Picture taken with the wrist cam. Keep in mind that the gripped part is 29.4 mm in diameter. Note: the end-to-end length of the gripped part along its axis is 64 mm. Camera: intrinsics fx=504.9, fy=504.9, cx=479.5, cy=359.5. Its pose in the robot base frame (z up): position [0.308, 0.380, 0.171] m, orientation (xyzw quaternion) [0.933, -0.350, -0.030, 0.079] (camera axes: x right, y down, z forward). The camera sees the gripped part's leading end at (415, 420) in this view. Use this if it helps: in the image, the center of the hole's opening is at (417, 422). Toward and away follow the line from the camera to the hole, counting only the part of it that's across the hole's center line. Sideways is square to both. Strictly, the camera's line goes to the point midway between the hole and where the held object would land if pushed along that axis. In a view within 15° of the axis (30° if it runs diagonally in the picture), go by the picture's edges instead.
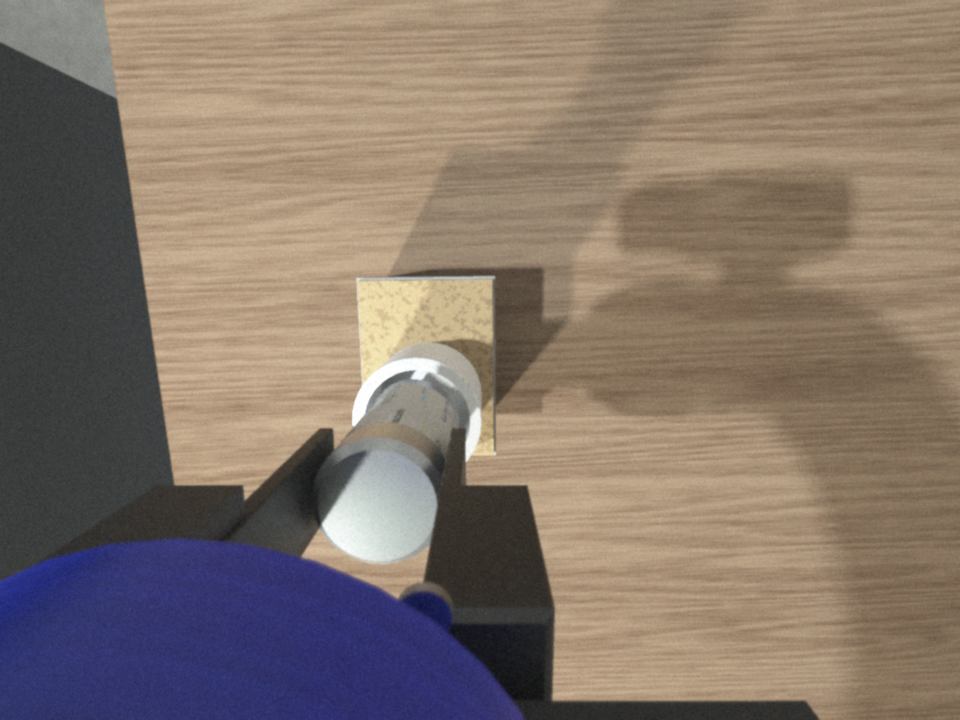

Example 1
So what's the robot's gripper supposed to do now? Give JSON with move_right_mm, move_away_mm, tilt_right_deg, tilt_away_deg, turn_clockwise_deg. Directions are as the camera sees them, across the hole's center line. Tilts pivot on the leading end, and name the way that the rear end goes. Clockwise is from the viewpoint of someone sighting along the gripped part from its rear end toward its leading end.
{"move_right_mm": 0.8, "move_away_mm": 0.8, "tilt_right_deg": 0, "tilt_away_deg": 0, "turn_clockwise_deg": 0}
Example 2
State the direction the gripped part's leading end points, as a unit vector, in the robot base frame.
[0.00, 0.00, -1.00]
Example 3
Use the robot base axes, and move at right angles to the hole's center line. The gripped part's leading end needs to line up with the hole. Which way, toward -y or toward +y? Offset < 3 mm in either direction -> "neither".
neither
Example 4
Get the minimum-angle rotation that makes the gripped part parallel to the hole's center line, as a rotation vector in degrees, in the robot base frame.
[0, 0, 0]
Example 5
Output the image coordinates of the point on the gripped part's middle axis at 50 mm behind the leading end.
(389, 479)
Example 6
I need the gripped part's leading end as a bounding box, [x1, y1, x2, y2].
[378, 383, 452, 455]
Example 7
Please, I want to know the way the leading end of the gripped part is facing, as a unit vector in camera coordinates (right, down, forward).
[0.00, -0.17, 0.99]
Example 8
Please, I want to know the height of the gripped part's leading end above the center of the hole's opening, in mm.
1 mm
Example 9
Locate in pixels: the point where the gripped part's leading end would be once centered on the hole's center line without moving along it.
(416, 423)
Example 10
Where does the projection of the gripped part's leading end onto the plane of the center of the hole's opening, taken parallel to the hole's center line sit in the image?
(415, 419)
